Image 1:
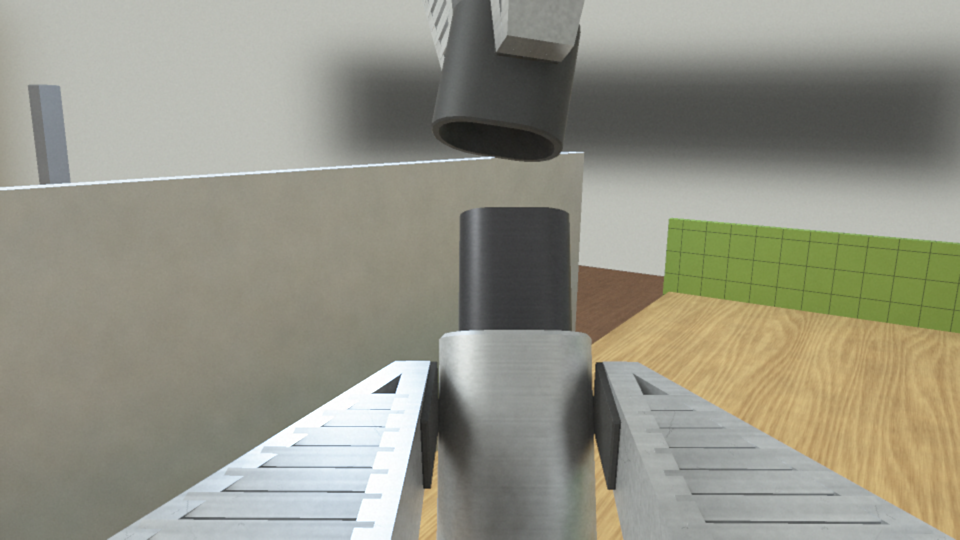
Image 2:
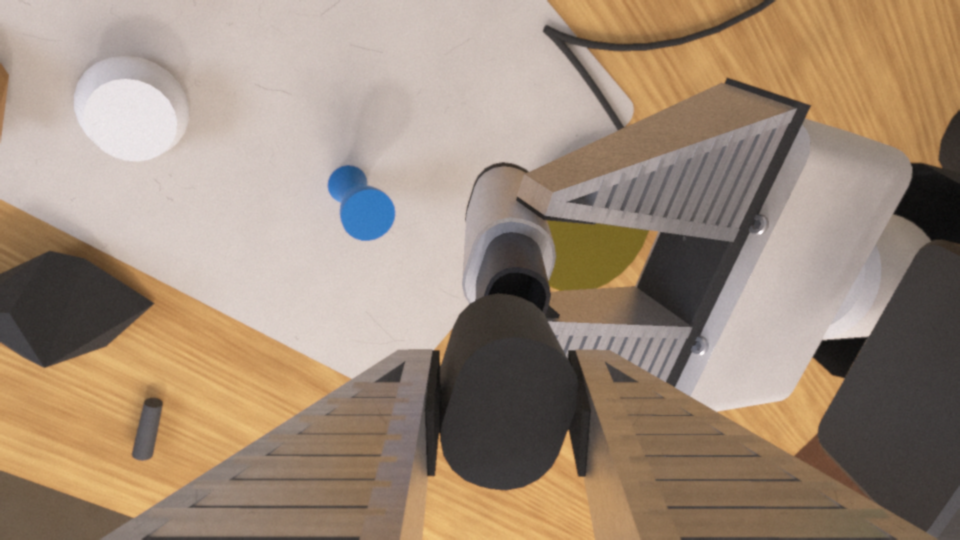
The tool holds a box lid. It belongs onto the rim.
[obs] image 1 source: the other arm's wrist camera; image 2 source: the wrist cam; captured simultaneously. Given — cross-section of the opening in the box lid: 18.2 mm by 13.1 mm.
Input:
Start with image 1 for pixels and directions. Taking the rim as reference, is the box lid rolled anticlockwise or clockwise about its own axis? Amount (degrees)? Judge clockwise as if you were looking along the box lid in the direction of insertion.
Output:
0.6 deg clockwise

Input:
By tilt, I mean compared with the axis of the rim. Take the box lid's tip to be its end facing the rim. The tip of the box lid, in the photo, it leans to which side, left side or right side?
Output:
left

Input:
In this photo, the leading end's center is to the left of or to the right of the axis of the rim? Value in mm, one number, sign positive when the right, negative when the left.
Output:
-2.7

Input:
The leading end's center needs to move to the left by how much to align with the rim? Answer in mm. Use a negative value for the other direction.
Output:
-2.7

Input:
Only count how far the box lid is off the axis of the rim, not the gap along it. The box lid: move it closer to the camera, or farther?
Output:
Closer

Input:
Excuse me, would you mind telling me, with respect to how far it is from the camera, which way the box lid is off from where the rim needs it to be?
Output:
Too far from the camera

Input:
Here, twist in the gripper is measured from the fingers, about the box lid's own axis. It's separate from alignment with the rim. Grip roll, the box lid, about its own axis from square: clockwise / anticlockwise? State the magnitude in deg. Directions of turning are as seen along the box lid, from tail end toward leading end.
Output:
17.2 deg clockwise
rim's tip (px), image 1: (514, 217)
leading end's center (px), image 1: (496, 141)
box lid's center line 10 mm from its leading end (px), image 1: (506, 82)
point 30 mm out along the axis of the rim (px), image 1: (513, 33)
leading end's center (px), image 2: (495, 358)
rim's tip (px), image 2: (512, 311)
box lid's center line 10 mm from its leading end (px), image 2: (501, 384)
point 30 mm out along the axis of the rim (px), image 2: (522, 412)
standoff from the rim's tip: 12.9 mm
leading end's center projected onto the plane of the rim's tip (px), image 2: (493, 320)
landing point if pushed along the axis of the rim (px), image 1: (496, 221)
